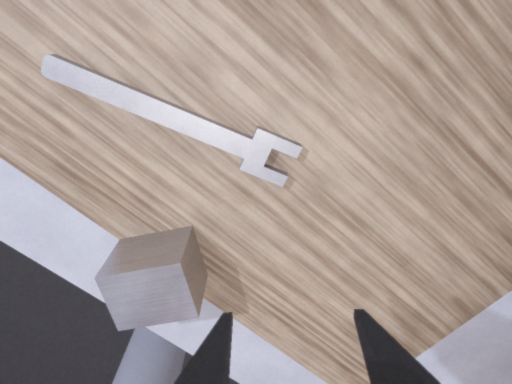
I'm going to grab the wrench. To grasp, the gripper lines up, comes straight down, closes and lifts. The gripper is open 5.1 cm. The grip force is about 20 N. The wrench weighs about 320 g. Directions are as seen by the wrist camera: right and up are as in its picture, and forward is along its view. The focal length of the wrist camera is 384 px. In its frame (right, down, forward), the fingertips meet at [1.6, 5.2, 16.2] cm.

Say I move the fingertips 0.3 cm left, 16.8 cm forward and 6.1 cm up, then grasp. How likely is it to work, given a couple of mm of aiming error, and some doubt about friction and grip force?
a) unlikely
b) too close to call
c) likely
a
